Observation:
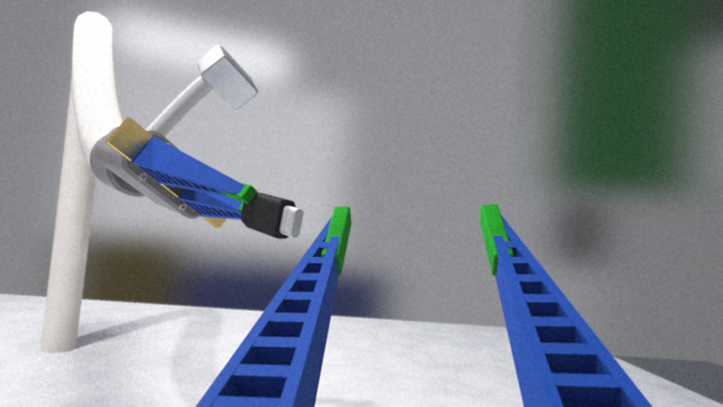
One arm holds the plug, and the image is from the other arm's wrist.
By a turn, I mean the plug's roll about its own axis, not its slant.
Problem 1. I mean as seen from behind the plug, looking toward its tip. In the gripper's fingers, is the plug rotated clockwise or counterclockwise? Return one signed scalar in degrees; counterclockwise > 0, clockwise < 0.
-30

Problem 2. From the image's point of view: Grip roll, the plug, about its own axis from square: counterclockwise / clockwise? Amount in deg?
Counterclockwise, 30°

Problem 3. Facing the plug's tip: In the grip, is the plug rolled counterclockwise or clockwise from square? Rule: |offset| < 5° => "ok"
Counterclockwise
